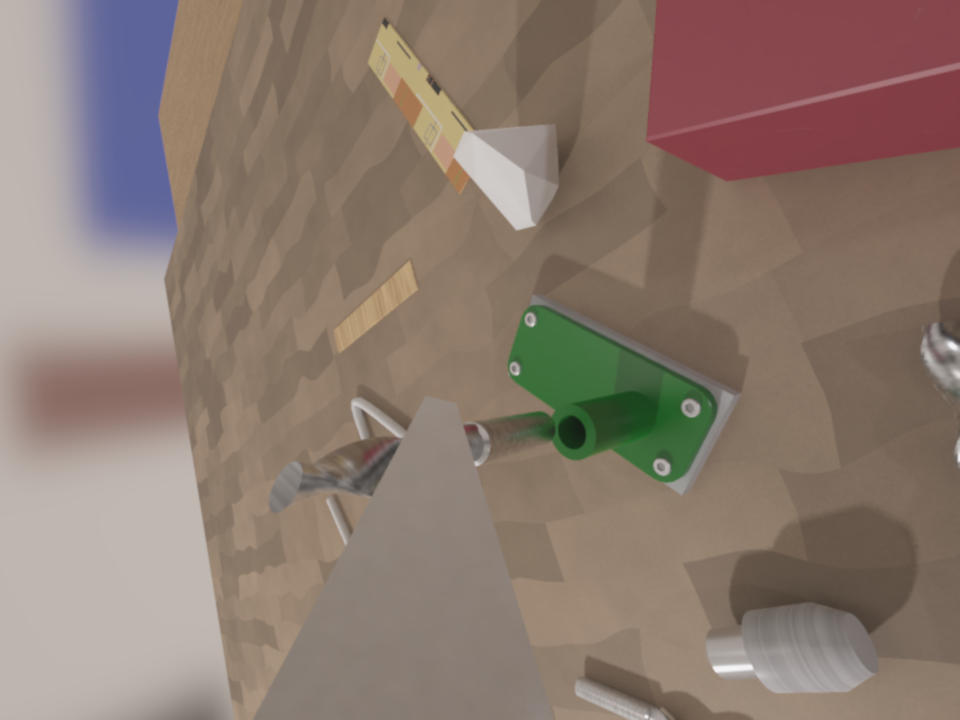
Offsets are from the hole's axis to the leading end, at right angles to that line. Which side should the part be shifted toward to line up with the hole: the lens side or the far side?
the lens side
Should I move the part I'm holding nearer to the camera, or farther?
I should move it nearer.
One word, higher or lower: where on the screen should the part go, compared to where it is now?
lower
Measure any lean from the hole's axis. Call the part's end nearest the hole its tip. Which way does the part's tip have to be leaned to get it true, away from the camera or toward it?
Toward
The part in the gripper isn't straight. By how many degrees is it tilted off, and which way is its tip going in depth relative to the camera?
16°, tip away from the camera
